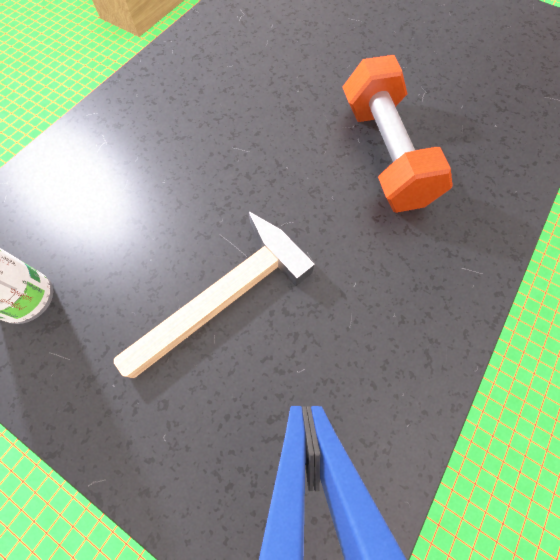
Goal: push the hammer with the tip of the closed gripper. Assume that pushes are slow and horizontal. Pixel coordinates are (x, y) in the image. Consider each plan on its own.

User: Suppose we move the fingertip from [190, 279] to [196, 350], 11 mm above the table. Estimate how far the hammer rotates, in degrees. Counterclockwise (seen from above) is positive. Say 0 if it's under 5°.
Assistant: 23

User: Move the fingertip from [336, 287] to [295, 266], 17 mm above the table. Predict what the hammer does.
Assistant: It slides along with almost no turn.

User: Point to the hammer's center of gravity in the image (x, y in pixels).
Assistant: [272, 257]

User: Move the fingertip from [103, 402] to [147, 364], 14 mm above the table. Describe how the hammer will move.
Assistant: It slides along with almost no turn.

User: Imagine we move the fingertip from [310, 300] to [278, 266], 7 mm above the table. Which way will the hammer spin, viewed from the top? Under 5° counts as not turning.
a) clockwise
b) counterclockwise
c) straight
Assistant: c
